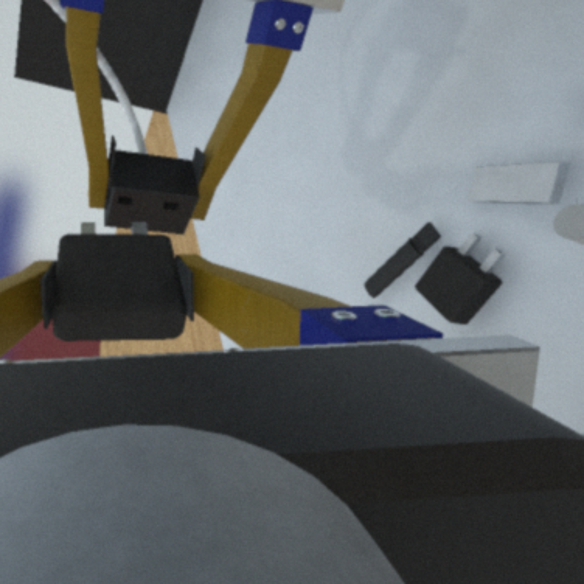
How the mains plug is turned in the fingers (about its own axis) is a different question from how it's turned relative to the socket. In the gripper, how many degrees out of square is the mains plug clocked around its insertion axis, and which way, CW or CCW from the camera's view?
4° CW
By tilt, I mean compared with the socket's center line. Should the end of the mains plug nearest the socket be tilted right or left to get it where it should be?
right
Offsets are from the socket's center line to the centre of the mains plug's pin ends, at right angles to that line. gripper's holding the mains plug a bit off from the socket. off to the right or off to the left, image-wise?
to the left
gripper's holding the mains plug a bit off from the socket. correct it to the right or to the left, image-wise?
to the right
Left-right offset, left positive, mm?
16.3 mm
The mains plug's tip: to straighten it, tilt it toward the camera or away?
Toward, by 11°.
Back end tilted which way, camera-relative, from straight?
Toward the camera.
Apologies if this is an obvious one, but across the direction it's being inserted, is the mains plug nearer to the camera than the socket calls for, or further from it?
nearer
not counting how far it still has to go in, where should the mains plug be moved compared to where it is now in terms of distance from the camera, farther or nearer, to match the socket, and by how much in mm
farther, 4.0 mm
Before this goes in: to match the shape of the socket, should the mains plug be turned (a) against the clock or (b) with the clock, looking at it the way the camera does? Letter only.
b
